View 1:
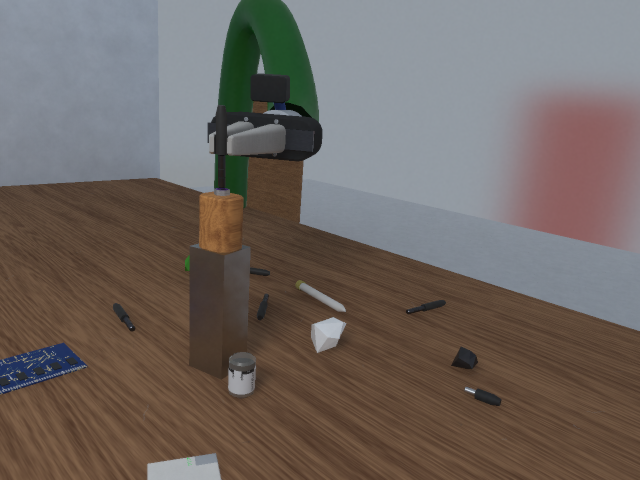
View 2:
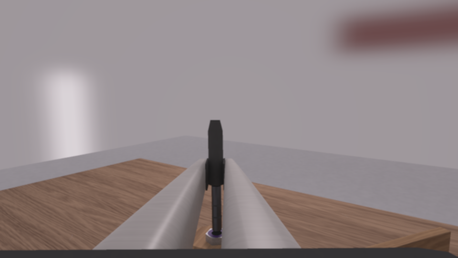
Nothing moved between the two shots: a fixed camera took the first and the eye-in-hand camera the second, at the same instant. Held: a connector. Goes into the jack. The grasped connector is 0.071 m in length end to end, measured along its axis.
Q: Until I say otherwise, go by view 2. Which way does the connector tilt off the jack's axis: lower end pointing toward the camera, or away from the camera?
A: Toward
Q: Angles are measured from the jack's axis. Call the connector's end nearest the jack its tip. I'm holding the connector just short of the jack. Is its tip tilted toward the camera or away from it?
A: Toward the camera.
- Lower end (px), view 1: (221, 187)
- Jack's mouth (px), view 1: (221, 189)
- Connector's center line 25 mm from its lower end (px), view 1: (221, 159)
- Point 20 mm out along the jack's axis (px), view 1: (222, 166)
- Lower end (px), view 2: (217, 230)
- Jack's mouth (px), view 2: (216, 232)
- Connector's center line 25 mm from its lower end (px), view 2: (216, 192)
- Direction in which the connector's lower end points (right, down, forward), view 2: [0.02, 1.00, 0.03]
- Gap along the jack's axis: 2 mm
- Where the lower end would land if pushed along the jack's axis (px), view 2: (217, 233)
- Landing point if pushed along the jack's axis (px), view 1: (221, 189)
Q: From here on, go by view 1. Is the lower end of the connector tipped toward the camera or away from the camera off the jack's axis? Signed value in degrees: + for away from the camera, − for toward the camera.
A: 6
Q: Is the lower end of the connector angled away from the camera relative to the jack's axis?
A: Yes
